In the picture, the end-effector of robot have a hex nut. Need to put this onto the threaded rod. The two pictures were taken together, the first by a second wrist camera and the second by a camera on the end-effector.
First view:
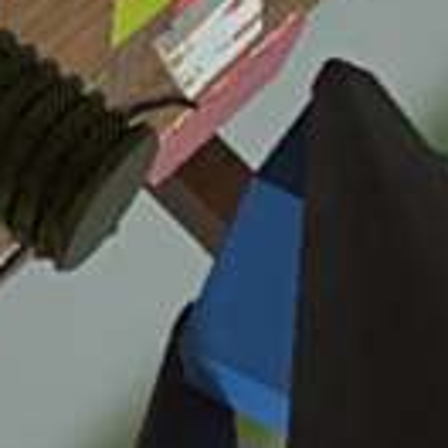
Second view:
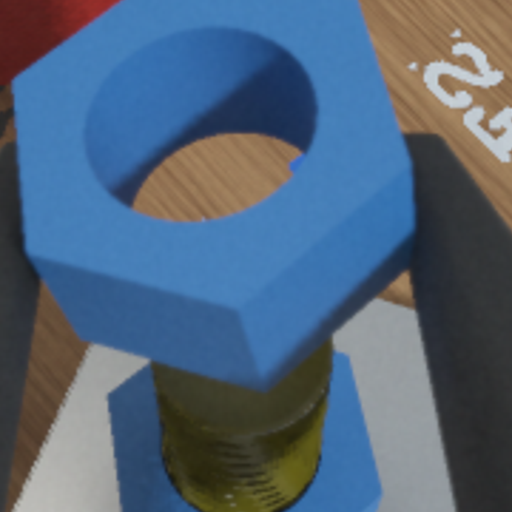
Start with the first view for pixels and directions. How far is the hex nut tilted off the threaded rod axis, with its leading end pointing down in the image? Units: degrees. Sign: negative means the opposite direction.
8
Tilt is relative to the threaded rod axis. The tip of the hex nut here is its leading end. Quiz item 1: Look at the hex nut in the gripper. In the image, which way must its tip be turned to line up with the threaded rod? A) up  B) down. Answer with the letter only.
A
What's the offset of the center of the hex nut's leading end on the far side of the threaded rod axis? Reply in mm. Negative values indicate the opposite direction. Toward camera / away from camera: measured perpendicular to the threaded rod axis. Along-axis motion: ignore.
6
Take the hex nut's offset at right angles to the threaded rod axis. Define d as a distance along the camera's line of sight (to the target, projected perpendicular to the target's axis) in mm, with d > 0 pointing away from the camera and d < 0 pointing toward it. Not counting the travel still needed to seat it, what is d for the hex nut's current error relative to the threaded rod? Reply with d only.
6
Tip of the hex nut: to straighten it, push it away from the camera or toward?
Toward
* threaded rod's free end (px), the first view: (113, 203)
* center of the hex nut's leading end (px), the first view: (246, 242)
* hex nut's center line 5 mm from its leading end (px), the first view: (279, 257)
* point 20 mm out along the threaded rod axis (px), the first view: (238, 286)
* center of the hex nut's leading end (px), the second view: (230, 219)
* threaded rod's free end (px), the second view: (242, 344)
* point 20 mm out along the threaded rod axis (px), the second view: (242, 270)
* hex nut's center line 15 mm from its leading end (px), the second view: (208, 148)
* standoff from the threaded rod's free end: 17 mm
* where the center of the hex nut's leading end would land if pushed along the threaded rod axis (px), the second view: (230, 286)
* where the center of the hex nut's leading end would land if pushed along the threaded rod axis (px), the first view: (144, 174)
